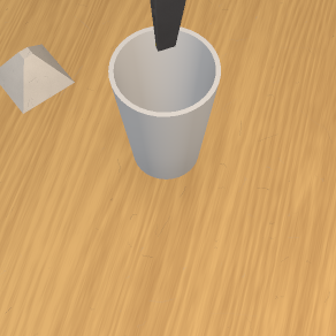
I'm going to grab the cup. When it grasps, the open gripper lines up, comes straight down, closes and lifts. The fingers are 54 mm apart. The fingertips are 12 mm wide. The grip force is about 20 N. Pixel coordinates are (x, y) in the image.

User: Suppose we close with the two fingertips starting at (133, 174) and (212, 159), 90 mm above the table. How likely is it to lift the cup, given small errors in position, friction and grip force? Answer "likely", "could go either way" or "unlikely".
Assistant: unlikely
